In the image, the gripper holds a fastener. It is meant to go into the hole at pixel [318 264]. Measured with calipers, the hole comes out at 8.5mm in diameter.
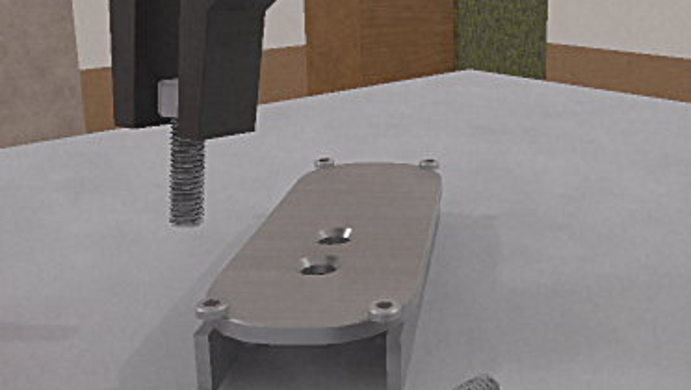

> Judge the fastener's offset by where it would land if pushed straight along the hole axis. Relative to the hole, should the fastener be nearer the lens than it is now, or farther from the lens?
Nearer
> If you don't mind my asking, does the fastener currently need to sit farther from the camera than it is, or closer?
closer
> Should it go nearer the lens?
Yes
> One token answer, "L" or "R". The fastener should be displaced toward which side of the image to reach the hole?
R
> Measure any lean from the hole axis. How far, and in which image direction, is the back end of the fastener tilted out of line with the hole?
5° to the right
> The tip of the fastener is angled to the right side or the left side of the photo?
It is angled to the left side.
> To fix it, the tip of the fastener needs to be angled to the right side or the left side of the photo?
It needs to be angled to the right side.
